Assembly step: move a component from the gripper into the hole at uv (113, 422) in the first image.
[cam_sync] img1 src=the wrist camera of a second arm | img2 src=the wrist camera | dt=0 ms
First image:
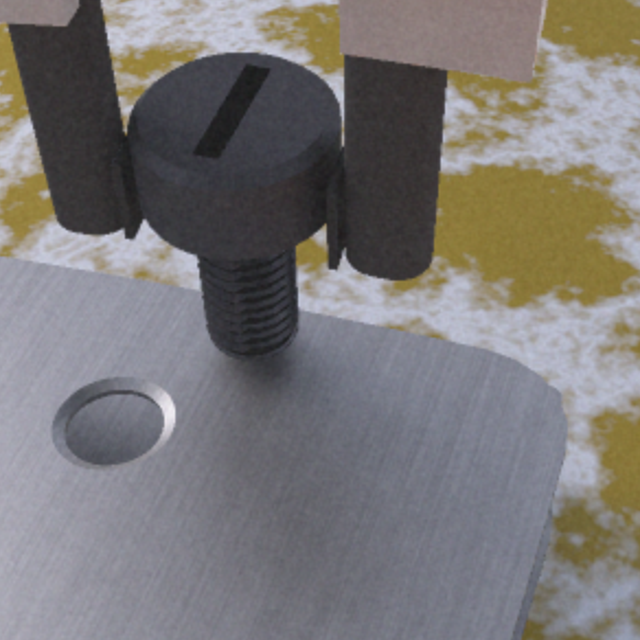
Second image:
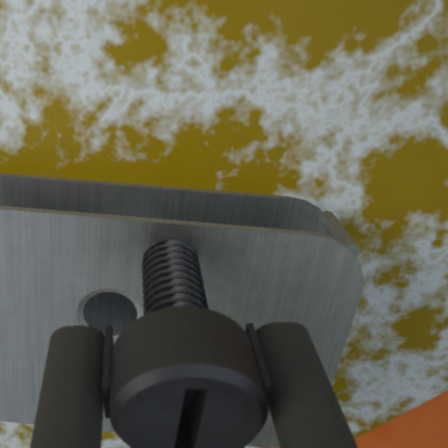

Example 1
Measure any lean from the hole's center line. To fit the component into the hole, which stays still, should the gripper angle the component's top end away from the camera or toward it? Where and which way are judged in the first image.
Angle the top end 7 degrees away from the camera.
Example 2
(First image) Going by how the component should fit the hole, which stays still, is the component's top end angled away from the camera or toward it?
The top end is angled 7 degrees toward the camera.
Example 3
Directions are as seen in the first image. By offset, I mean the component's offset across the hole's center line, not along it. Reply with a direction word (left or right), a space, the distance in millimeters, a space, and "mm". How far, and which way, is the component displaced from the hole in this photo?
right 26.0 mm
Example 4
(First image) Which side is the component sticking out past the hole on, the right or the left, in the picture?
right
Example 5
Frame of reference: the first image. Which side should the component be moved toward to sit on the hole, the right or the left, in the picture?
left
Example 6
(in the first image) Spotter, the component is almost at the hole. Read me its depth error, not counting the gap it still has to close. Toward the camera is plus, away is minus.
-13.2 mm
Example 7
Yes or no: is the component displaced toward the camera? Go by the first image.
No
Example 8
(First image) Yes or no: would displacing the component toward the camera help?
Yes
